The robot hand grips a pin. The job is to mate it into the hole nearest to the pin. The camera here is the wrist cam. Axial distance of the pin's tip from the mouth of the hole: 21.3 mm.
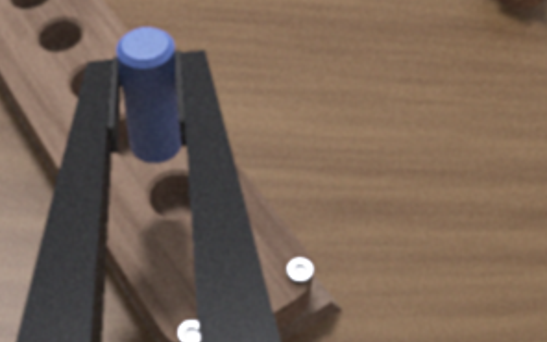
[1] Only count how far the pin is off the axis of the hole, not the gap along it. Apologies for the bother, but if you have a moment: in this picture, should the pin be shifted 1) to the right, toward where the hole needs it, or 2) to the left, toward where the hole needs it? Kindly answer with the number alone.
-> 1

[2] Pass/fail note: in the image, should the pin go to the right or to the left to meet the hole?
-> To the right

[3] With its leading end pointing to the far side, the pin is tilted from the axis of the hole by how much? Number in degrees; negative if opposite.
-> -1.9

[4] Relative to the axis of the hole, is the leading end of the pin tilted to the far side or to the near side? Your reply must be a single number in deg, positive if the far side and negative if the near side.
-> -1.9

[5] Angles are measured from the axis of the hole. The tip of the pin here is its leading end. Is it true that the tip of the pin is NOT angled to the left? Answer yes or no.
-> no

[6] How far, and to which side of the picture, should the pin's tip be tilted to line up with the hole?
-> 1.9° to the right

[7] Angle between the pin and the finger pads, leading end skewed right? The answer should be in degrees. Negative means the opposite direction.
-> -1.8

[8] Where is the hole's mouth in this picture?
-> (176, 194)

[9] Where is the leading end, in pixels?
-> (156, 147)

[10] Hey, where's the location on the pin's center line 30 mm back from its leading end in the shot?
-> (146, 61)

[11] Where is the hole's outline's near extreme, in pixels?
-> (179, 216)

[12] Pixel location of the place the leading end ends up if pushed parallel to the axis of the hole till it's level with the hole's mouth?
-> (164, 195)

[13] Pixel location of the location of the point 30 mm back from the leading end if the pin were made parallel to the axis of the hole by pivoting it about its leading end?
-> (142, 64)

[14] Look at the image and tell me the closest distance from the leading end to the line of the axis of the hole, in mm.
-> 3.2 mm
